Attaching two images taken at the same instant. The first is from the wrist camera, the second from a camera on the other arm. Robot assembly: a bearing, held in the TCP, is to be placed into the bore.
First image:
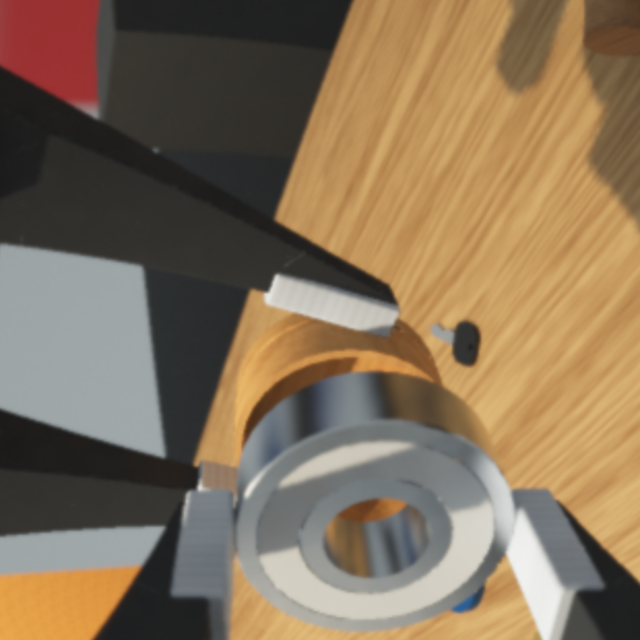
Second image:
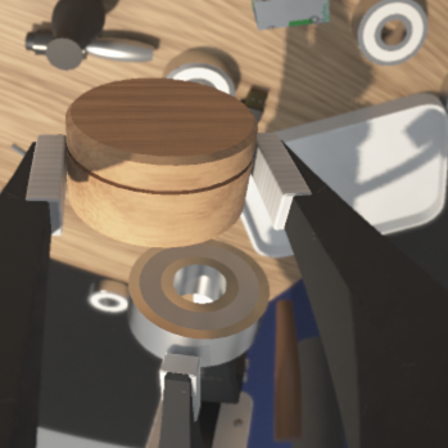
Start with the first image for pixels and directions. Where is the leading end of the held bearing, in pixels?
(367, 484)

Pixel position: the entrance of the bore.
(346, 448)

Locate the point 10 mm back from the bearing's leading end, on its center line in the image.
(374, 522)

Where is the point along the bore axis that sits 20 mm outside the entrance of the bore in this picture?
(354, 508)

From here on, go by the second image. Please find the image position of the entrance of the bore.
(157, 189)

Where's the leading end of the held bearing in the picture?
(200, 282)

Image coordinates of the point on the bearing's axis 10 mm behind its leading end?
(196, 304)

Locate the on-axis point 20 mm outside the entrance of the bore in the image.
(152, 243)

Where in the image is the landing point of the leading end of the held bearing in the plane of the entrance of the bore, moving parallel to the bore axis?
(214, 198)

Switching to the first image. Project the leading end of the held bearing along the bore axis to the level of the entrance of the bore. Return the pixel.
(351, 385)

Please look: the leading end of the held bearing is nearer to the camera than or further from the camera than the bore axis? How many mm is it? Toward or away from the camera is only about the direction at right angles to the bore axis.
Nearer, 16.0 mm

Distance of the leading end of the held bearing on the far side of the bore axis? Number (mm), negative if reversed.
-16.0

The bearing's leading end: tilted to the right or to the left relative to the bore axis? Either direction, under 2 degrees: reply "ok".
ok

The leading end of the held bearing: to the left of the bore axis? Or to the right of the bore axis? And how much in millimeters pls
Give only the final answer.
Right, 3.0 mm

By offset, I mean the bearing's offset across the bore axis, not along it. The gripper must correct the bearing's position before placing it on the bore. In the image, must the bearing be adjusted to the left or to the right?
To the left
